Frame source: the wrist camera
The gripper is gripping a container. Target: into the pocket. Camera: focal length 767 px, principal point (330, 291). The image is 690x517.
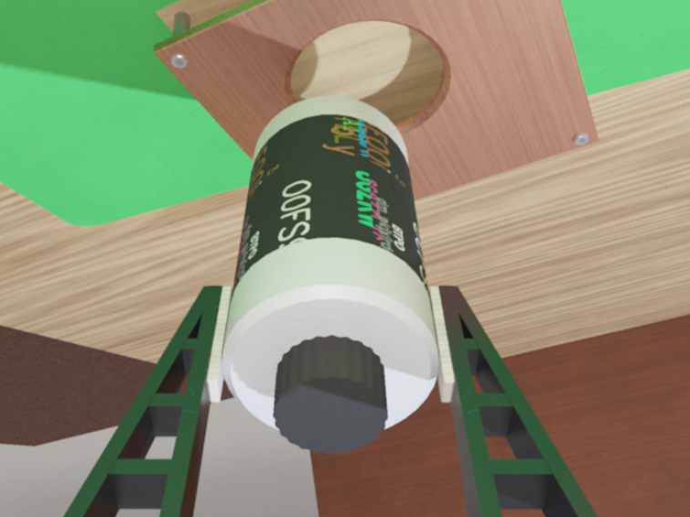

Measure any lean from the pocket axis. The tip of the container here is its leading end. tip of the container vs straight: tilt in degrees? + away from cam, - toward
+21°
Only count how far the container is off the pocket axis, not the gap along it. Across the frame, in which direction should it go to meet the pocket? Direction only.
right
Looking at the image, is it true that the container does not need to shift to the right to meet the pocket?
No
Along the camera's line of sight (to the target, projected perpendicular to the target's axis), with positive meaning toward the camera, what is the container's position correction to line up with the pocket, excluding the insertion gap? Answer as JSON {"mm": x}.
{"mm": 7.5}
